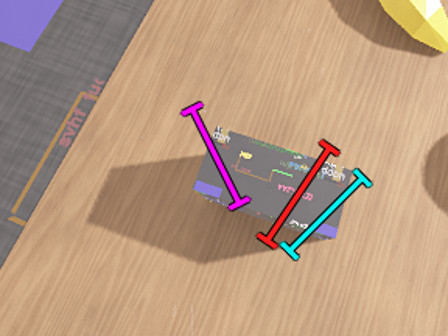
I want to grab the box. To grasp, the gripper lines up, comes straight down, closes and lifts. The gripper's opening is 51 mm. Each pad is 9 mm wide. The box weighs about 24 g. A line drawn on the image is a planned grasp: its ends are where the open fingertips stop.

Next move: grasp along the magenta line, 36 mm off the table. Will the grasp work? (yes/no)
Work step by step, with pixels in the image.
Open fingertips: (192, 109) and (239, 203)
Way in: a finger hits the box at (250, 204).
Answer: no
